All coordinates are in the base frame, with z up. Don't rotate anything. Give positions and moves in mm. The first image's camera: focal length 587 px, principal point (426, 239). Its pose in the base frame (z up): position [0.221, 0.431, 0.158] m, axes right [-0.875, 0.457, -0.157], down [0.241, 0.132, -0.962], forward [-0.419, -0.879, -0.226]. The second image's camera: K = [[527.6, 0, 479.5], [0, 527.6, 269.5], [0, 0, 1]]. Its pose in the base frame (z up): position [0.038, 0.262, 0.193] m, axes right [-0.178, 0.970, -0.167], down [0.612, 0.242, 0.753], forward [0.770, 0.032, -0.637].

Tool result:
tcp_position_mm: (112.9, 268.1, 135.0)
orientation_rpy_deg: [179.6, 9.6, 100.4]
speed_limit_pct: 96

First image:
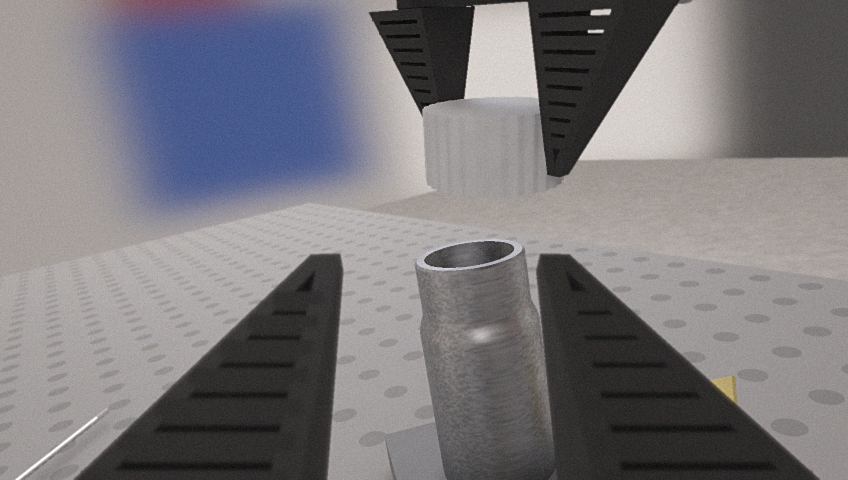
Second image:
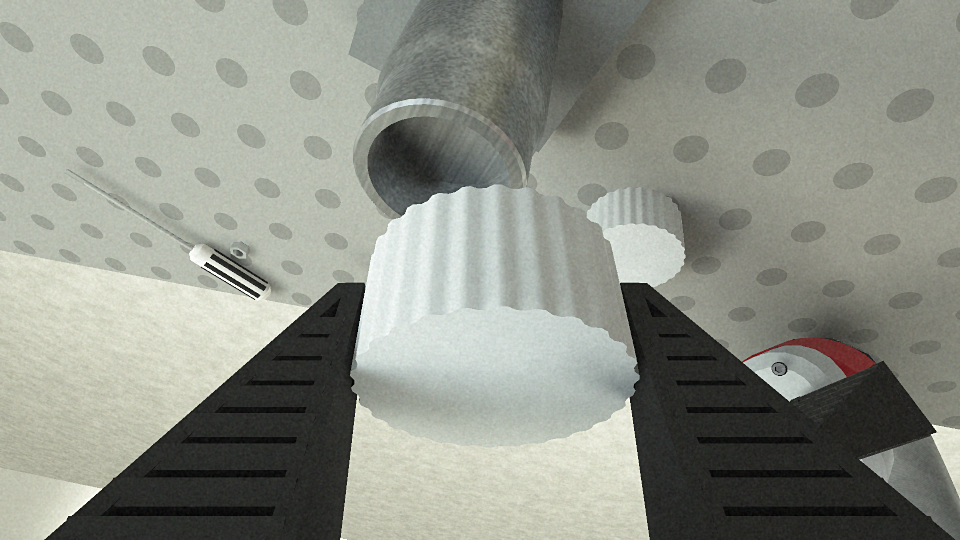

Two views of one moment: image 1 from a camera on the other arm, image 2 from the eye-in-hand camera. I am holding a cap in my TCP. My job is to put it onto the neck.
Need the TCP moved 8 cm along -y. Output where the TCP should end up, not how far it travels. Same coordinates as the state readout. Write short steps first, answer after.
Now at (112.9, 268.1, 135.0)
Move by (0.0, -80.0, 0.0)
x: 112.9 + 0.0 = 112.9
y: 268.1 - 80.0 = 188.1
z: 135.0 + 0.0 = 135.0
Final answer: (112.9, 188.1, 135.0)
